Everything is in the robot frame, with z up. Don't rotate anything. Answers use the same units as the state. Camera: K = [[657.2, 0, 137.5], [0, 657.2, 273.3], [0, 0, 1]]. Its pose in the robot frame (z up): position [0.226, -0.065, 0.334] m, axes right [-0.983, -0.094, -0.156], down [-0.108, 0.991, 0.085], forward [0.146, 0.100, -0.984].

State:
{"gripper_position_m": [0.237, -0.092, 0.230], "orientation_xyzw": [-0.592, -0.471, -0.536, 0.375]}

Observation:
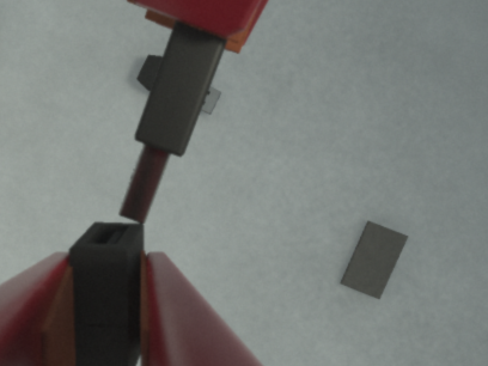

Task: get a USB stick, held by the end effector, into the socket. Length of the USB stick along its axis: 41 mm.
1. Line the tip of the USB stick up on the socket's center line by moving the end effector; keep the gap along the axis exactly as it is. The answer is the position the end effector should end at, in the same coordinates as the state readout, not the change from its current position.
[0.241, -0.092, 0.231]

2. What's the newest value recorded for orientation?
[-0.592, -0.471, -0.536, 0.375]

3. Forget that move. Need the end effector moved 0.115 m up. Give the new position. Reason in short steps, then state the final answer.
Now at [0.237, -0.092, 0.230]
Move by [0.000, 0.000, 0.115]
x: 0.237 + 0.000 = 0.237
y: -0.092 + 0.000 = -0.092
z: 0.230 + 0.115 = 0.345
So: [0.237, -0.092, 0.345]
